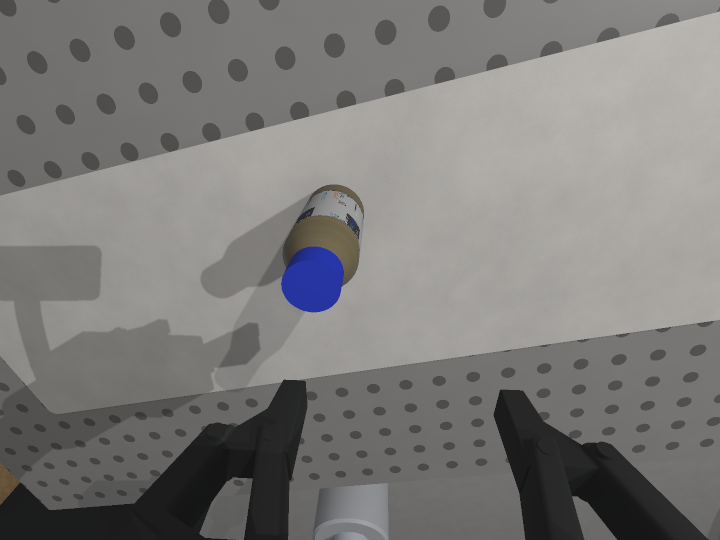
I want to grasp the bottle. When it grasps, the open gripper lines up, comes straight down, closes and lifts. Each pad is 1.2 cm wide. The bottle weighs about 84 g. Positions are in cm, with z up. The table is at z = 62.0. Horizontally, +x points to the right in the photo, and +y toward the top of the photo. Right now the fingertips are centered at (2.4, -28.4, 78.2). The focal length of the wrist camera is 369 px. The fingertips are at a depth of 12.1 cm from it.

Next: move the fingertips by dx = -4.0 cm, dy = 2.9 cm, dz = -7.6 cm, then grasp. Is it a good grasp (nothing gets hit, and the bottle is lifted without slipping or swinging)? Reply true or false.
false
